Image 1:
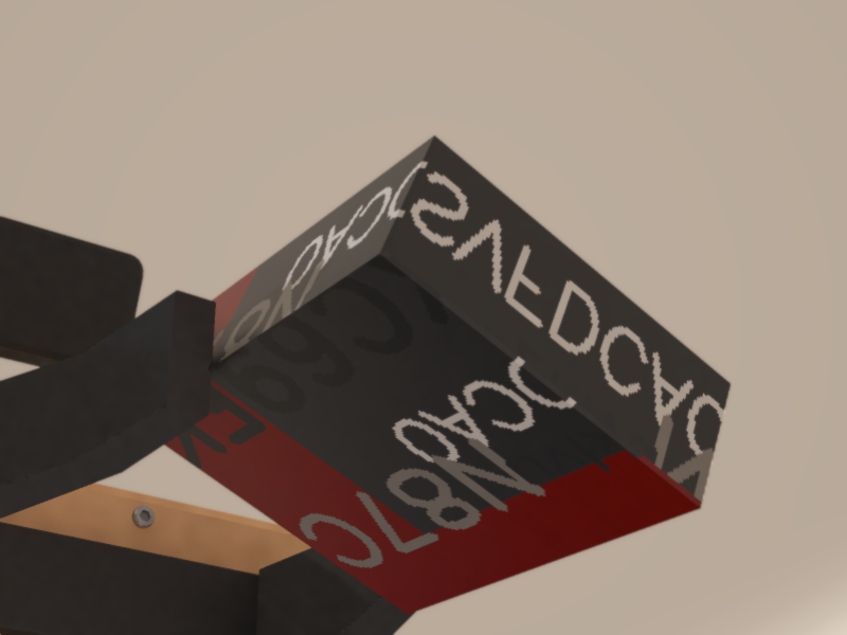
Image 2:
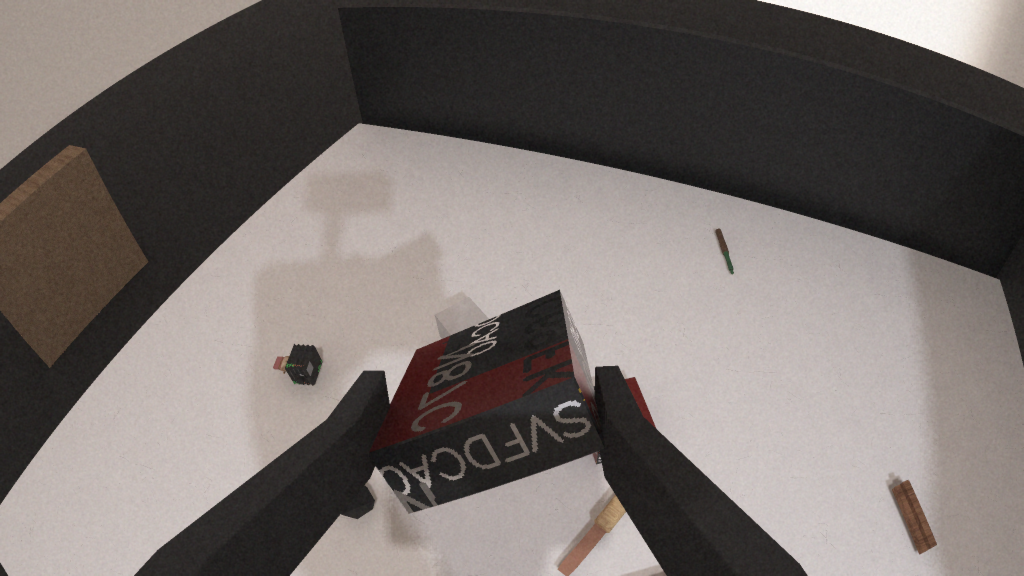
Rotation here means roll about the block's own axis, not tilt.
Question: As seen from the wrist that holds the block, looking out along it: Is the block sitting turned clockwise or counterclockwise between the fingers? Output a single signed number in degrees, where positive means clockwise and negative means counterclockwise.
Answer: -22
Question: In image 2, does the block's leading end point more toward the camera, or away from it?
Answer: away
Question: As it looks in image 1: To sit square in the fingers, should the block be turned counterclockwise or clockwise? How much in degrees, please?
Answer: counterclockwise, 22°
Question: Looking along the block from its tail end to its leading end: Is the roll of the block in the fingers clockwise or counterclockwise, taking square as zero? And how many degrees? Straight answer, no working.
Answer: counterclockwise, 22°
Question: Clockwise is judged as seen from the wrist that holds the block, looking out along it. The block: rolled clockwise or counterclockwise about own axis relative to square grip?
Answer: counterclockwise
